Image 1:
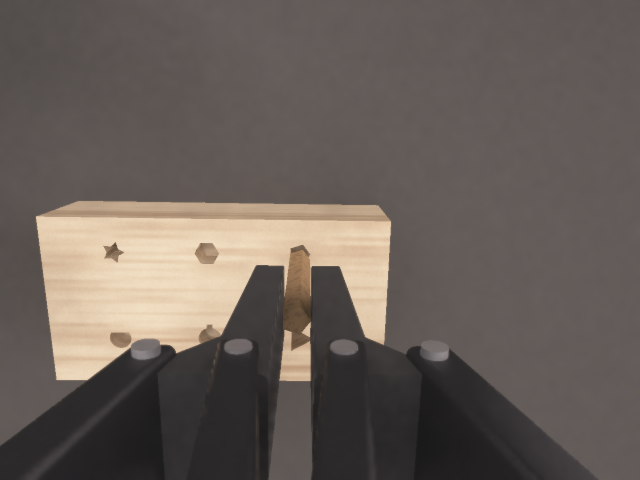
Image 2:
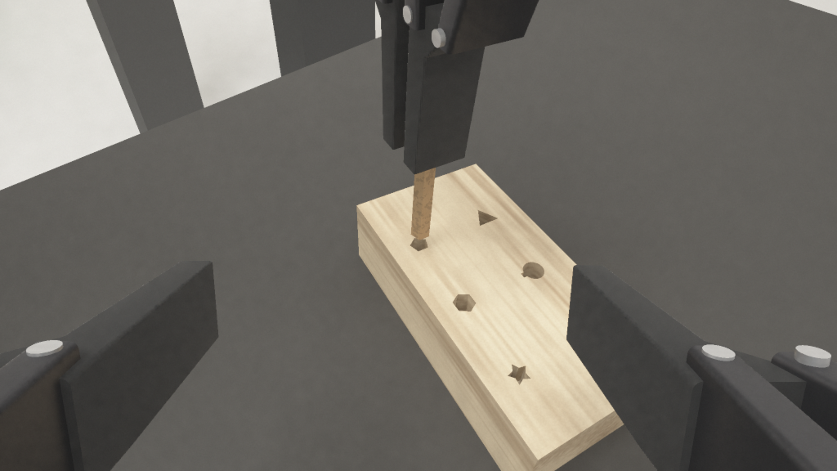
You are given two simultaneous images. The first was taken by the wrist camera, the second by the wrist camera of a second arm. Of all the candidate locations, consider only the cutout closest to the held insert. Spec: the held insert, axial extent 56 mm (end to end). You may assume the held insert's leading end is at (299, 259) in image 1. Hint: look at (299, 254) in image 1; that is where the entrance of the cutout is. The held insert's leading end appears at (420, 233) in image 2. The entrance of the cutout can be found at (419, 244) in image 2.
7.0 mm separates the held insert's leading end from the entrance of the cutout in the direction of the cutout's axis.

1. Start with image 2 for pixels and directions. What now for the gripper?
It's lined up and straight, so push it straight in.
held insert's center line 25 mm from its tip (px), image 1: (297, 281)
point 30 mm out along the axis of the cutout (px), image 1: (298, 279)
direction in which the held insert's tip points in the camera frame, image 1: [-0.02, -0.25, 0.97]
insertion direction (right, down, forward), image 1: [-0.03, -0.25, 0.97]
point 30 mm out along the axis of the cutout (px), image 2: (423, 193)
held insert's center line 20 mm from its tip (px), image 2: (422, 199)
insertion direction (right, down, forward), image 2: [-0.05, 0.68, 0.73]
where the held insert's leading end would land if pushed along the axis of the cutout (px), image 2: (419, 244)
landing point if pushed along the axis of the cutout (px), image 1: (299, 254)
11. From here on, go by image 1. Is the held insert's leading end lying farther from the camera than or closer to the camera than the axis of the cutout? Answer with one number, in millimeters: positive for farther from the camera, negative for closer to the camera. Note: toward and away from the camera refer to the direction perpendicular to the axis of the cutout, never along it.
0
